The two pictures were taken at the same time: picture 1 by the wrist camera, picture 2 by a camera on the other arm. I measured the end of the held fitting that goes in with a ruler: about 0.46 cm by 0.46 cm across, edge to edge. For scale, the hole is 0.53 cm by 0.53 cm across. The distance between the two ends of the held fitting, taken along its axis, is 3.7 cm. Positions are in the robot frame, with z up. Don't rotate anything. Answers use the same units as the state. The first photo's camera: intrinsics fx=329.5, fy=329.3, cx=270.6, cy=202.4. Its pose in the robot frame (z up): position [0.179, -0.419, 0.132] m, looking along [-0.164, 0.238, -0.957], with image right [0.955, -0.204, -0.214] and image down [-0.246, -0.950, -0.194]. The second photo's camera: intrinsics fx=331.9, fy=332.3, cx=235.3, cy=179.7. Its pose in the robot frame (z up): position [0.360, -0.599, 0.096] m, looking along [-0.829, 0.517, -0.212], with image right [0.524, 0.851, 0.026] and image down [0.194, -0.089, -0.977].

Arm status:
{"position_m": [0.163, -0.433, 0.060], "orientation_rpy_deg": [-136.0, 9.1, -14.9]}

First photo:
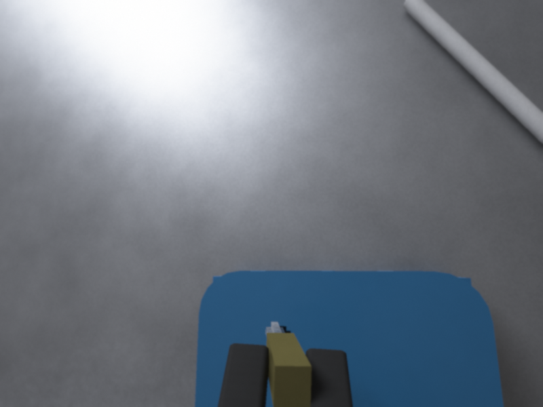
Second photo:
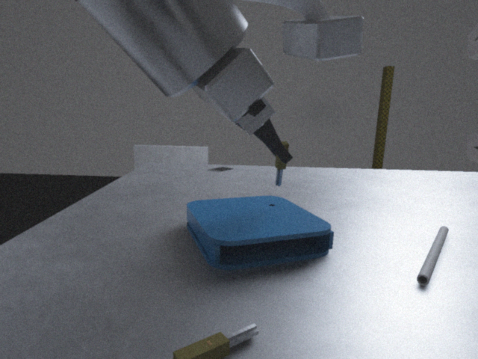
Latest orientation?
[-136.0, 9.1, -14.9]
